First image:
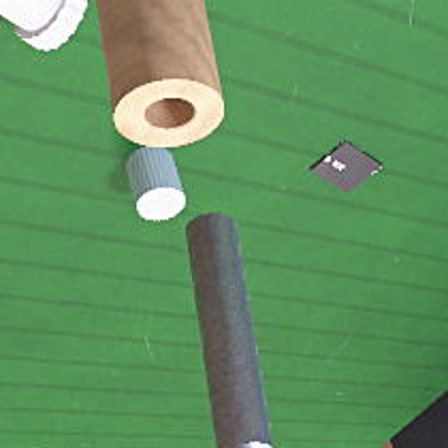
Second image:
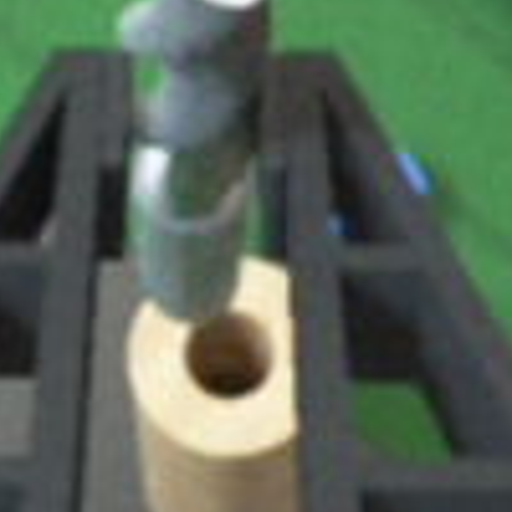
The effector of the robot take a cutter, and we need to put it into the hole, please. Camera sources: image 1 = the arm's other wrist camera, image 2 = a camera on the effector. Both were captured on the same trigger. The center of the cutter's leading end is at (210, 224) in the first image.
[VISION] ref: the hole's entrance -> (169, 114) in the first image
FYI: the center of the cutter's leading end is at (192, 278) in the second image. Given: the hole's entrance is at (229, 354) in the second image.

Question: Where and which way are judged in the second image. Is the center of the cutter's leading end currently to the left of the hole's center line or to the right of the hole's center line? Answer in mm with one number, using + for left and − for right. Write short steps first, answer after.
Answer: Leading end at (192, 278), hole at (229, 354)
Gap along the axis ≈ 22.9 mm
Pushed straight in, it lands at (194, 344)
Its miss has a component of 35.8 px left
Scale that way ≈ 9.93 px/mm
Offset = 35.8 / 9.93 = 3.6 mm
So: 3.6
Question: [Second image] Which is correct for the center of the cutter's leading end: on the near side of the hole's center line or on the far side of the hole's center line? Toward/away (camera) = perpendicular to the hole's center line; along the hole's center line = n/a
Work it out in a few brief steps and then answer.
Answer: The second image: leading end at (192, 278), hole at (229, 354)
The first image: leading end at (210, 224), hole at (169, 114)
Let g be the gap along the axis, d the offset away from the second image's camera, and s the offset to the right in the second image
s ≈ -3.6 mm
In the second image it looks 6.8 mm out along the axis: 0.26 g + 0.97 d + 0.03 s = 6.8
In the first image it looks 19.1 mm out along the axis: 0.82 g + 0.57 d + 0.07 s = 19.1
Solving: g = 22.9 mm, d = 1.0 mm
So: Far side
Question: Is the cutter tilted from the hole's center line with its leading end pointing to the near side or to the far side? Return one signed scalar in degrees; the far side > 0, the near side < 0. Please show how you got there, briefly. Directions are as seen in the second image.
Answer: Leading end at (192, 278)
50 mm back along its center line: (193, 158)
If it were straight, that would be at (187, 79)
The difference has a component of 77.1 px to the near side
At about 12.85 px/mm, that's 77.1 / 12.85 = 6.0 mm
Its tail end leans asin(6.0 / 50) = 7° that way, so its leading end points to the far side
So: 7
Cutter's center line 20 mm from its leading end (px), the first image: (225, 321)
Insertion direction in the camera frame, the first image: [-0.19, -0.95, 0.26]
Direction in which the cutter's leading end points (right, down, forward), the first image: [-0.17, -0.91, 0.37]
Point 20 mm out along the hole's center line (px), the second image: (231, 297)
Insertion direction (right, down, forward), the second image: [0.00, 0.43, 0.90]
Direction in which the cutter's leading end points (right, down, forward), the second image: [-0.01, 0.32, 0.95]
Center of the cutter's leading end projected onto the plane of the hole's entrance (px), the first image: (190, 113)
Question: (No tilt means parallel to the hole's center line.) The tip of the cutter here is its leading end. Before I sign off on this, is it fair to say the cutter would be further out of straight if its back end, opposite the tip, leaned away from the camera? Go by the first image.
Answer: No
